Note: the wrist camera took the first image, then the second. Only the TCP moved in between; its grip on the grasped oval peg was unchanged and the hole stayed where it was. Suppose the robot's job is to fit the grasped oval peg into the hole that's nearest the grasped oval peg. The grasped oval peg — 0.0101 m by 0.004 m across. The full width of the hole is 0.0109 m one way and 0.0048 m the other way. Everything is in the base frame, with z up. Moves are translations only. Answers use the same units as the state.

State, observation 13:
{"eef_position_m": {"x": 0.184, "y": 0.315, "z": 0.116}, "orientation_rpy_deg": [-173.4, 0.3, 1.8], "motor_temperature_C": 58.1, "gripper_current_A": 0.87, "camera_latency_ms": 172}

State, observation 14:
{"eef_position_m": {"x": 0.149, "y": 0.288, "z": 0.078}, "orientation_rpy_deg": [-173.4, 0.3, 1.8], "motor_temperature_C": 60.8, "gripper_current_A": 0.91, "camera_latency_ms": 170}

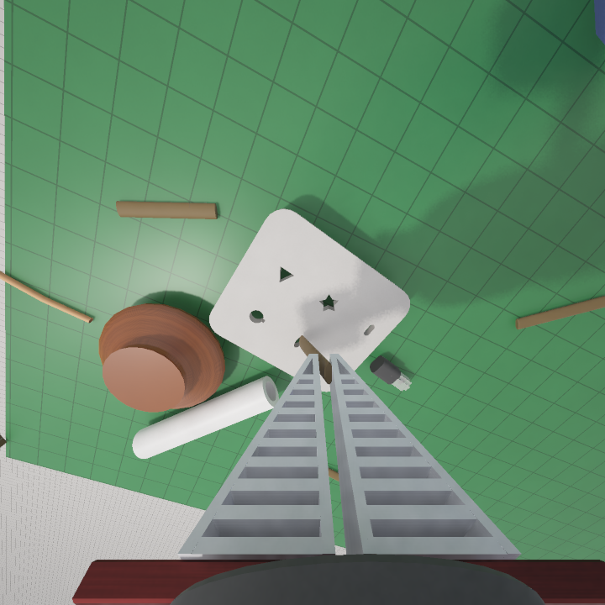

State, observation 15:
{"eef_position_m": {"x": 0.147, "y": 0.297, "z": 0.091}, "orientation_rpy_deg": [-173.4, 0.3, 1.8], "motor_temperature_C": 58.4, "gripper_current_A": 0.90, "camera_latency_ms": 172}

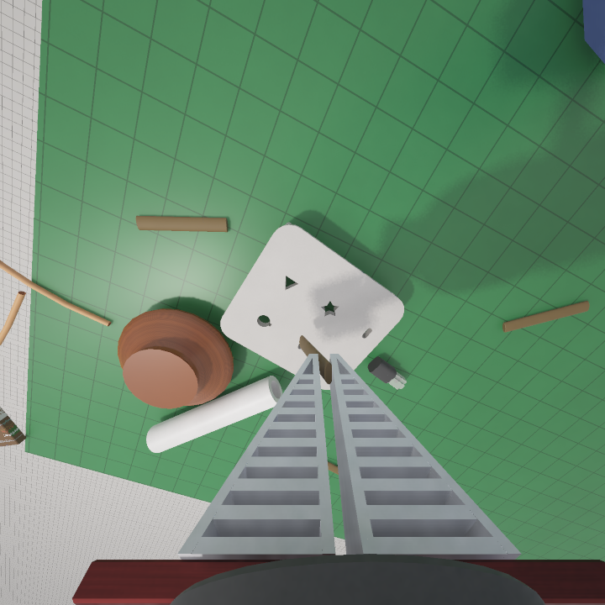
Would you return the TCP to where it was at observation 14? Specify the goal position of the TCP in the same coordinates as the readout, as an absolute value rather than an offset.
{"x": 0.149, "y": 0.288, "z": 0.078}
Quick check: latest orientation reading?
[-173.4, 0.3, 1.8]
